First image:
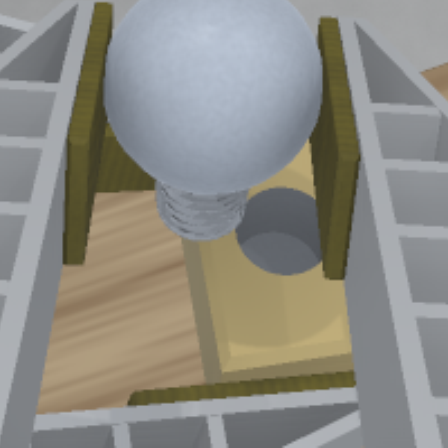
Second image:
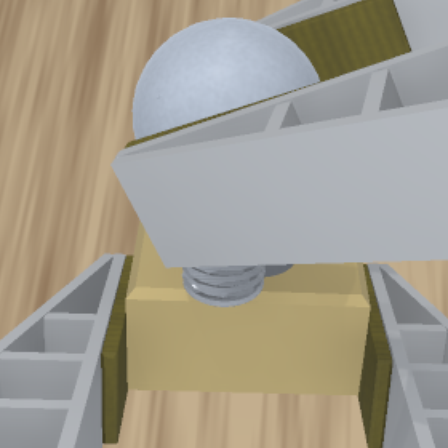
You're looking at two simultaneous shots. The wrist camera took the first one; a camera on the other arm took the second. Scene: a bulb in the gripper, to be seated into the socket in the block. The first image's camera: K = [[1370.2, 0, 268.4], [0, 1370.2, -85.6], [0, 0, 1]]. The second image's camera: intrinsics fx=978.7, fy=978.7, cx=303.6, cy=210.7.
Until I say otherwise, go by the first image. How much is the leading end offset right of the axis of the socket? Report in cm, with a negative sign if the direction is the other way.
-1.1
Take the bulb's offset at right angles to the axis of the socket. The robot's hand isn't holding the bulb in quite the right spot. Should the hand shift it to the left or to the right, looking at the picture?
It should shift it to the right.
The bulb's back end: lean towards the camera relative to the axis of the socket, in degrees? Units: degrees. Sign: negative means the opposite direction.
0
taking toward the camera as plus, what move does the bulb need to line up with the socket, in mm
+1 mm
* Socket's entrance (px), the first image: [284, 230]
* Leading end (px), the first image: [201, 201]
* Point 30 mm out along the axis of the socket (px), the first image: [310, 98]
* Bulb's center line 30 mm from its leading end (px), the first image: [215, 65]
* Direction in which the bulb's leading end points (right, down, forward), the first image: [-0.09, 0.66, 0.74]
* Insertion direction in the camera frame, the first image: [-0.09, 0.66, 0.74]
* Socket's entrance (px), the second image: [256, 253]
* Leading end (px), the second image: [223, 284]
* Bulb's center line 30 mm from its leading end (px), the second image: [231, 94]
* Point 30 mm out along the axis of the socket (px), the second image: [267, 74]
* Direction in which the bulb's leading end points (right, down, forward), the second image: [-0.08, 0.85, 0.52]
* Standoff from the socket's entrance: 0.1 cm
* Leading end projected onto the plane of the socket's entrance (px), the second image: [223, 291]
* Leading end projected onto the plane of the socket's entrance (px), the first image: [200, 207]
